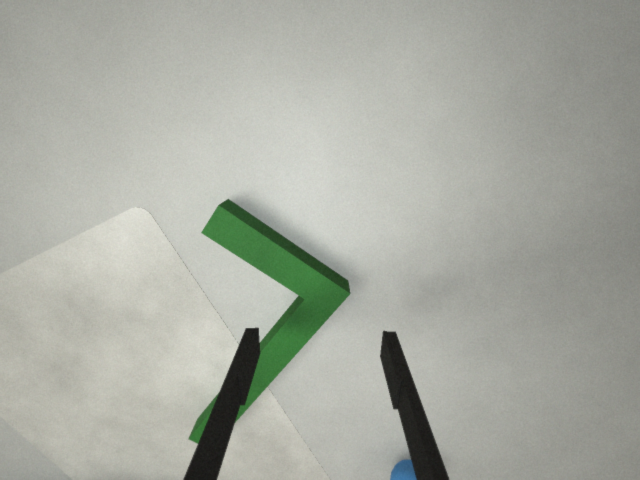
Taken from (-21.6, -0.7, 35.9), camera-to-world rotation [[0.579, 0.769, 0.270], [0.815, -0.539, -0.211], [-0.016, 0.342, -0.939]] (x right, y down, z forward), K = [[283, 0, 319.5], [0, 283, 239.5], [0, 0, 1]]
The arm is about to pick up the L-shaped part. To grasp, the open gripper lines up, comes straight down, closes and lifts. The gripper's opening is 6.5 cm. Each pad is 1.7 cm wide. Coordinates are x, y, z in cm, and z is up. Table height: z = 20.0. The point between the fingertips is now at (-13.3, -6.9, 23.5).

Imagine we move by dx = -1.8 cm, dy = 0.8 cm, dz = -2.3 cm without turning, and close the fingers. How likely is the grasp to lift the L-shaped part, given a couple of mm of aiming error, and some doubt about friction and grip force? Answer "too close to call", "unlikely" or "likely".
likely

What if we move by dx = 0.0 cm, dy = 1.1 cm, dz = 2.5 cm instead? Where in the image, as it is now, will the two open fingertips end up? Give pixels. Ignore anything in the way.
(267, 365) and (413, 369)
